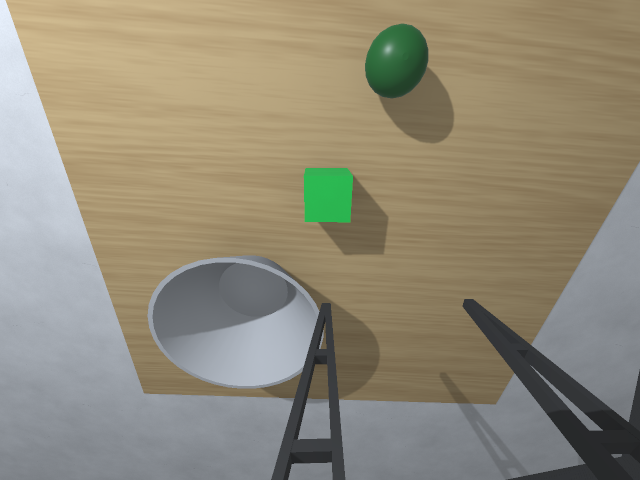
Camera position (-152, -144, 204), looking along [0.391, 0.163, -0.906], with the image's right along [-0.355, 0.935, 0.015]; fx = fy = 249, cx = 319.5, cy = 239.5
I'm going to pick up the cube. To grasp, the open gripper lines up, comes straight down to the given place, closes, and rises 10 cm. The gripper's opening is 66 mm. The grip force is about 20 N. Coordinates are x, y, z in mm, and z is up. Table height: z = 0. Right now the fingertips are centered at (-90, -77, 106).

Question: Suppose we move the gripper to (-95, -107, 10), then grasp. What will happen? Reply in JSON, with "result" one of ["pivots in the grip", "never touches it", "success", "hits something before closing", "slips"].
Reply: {"result": "slips"}

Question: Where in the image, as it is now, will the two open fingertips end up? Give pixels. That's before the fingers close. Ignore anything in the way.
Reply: (292, 213) and (373, 211)
